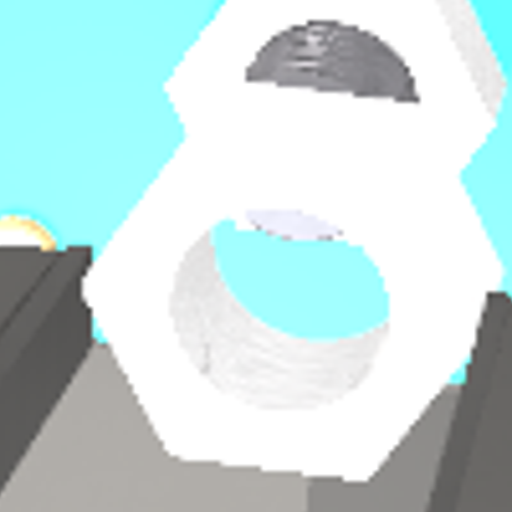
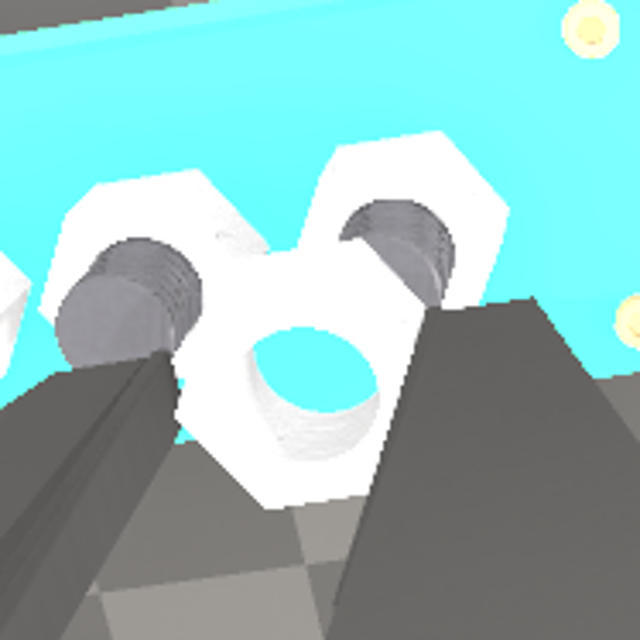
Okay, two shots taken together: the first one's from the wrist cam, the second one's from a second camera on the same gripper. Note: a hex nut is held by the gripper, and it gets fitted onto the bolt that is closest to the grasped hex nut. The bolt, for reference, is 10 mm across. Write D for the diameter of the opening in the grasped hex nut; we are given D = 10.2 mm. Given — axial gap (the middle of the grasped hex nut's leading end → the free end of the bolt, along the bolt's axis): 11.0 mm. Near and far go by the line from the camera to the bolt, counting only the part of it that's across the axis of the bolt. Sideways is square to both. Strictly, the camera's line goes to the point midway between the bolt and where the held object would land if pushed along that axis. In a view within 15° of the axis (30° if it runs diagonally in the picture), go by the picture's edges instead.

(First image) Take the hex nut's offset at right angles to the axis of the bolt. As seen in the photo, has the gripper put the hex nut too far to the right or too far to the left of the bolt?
It has put it too far to the right.
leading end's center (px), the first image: (317, 244)
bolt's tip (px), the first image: (301, 160)
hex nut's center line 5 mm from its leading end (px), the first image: (296, 282)
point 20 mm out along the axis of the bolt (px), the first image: (223, 306)
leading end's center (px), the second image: (323, 349)
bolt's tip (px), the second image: (380, 292)
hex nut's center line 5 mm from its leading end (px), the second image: (313, 375)
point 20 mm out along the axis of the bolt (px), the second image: (340, 395)
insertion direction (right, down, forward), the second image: [-0.02, -0.32, 0.95]
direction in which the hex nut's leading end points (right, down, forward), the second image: [-0.05, -0.31, 0.95]
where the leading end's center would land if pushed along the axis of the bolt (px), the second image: (347, 296)
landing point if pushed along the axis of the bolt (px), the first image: (352, 169)
